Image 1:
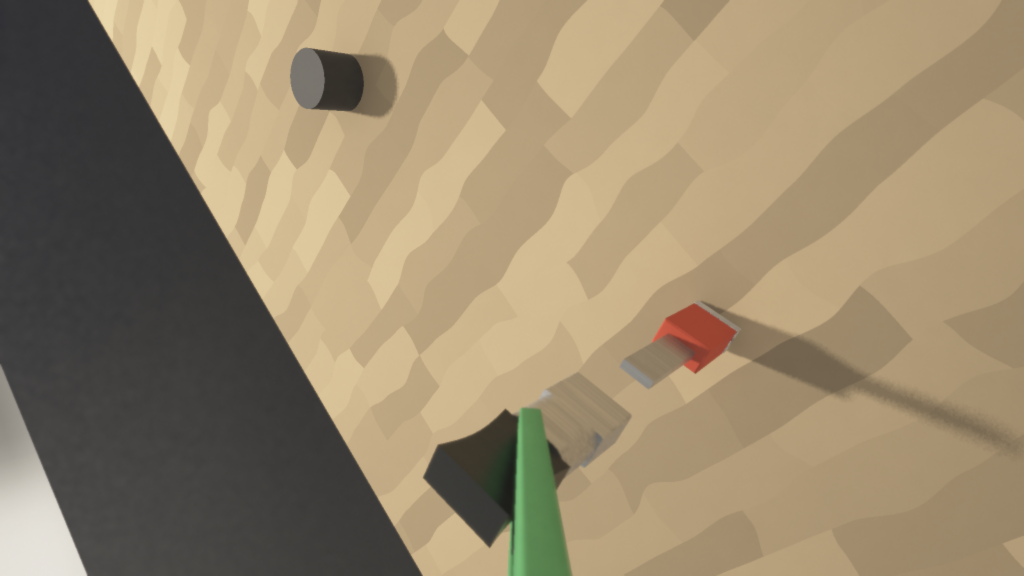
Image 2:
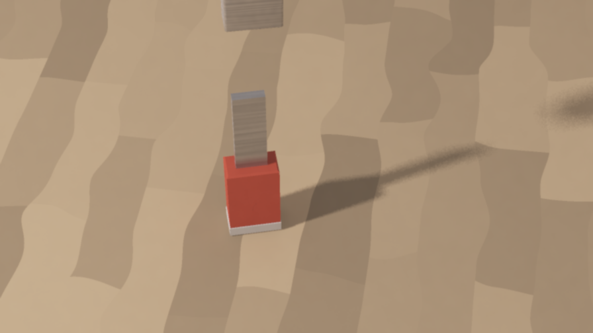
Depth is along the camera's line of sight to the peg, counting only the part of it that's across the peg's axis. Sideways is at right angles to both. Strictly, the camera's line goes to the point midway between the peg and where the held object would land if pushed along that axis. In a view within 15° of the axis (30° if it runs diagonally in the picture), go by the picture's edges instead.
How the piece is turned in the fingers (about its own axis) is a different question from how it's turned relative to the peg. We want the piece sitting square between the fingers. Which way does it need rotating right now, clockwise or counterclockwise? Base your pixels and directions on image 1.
It needs rotating counterclockwise, by 22°.

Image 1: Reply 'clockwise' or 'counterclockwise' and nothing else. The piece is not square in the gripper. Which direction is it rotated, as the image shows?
clockwise

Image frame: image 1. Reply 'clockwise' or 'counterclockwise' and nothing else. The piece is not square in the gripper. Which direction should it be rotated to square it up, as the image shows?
counterclockwise

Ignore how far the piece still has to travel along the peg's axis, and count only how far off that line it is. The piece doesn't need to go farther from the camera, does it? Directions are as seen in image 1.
Yes, it does.

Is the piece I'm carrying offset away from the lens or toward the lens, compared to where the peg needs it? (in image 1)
It's offset toward the lens.

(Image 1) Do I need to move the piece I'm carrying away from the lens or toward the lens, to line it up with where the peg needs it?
I need to move it away from the lens.

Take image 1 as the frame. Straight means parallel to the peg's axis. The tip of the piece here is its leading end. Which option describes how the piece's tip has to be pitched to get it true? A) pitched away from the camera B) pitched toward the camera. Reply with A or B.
B

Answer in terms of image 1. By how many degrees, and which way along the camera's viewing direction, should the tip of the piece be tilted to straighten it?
2° toward the camera
